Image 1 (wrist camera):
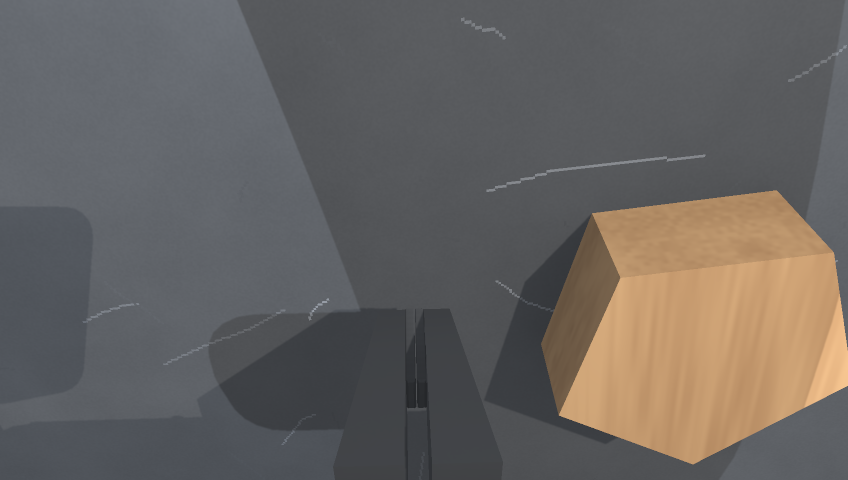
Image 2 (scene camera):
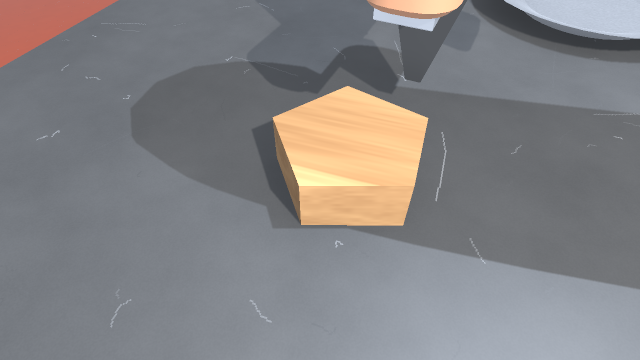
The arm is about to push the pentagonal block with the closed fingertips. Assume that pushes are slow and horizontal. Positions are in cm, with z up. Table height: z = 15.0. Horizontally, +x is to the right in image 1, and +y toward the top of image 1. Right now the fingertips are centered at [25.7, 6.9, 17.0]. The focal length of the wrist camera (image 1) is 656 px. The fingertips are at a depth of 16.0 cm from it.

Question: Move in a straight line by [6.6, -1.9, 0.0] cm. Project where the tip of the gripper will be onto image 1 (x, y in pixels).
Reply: [666, 370]

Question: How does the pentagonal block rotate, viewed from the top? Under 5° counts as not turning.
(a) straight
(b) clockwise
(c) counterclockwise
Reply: c

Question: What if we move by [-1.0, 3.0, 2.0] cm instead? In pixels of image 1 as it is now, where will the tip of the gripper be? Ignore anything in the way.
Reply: [362, 277]
